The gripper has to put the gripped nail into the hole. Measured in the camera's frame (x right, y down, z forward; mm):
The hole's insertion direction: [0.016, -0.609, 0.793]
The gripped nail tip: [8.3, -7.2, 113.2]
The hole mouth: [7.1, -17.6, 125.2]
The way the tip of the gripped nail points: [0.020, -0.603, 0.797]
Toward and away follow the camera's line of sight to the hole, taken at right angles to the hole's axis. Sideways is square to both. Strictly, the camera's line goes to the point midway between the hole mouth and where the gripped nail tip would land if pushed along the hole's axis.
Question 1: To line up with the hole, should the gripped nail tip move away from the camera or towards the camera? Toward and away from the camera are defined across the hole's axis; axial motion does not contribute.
Towards

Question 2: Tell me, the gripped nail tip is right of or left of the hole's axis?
Right

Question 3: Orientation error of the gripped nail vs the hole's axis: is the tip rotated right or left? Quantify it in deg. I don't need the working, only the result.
0°
